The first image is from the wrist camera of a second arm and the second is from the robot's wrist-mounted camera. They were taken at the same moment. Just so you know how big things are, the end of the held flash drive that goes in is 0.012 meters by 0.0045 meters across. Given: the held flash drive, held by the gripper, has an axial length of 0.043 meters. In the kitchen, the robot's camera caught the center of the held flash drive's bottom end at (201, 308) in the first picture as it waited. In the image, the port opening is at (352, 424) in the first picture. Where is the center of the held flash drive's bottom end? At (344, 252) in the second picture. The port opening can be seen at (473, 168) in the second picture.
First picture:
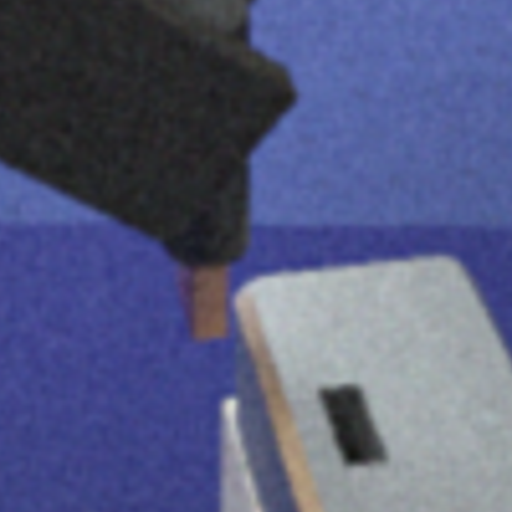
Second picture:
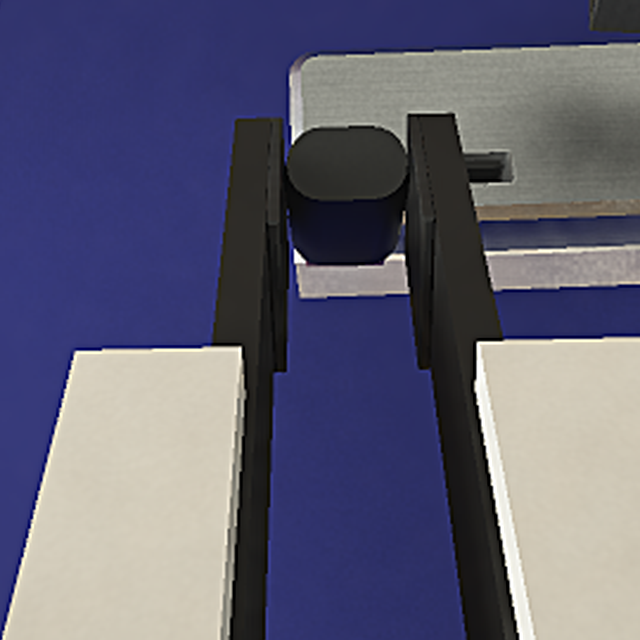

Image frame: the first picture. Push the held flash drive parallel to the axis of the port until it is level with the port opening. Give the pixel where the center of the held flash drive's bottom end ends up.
(201, 315)

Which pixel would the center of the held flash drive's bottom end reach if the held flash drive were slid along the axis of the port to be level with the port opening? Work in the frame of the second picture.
(344, 254)

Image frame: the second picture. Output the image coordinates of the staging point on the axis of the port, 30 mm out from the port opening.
(498, 98)

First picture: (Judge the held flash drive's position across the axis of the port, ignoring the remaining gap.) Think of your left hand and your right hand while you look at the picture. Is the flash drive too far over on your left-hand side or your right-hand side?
It's too far over on the left-hand side.

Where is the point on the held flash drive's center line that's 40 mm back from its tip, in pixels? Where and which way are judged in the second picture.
(346, 171)

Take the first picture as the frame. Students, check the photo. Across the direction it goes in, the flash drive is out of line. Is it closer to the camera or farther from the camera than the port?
Farther

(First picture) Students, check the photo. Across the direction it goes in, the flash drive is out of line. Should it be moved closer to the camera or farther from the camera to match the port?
Closer

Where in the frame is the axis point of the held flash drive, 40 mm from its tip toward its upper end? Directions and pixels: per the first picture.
(201, 24)

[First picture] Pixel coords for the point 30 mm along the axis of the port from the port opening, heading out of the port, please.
(367, 211)

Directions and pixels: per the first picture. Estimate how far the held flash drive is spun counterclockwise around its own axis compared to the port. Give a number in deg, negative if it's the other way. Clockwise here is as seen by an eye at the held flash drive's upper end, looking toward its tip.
-1

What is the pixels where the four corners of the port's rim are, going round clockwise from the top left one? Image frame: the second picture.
(432, 154), (510, 151), (514, 182), (434, 185)

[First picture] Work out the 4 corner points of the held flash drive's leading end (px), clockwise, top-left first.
(176, 279), (211, 275), (228, 338), (191, 342)
